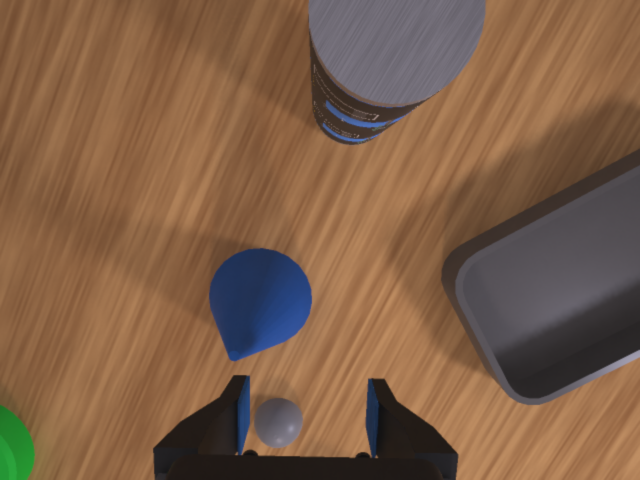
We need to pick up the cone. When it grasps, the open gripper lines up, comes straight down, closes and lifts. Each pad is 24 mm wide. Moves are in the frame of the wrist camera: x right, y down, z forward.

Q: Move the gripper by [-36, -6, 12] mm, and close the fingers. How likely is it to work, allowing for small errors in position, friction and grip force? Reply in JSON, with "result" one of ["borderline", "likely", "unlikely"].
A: {"result": "unlikely"}
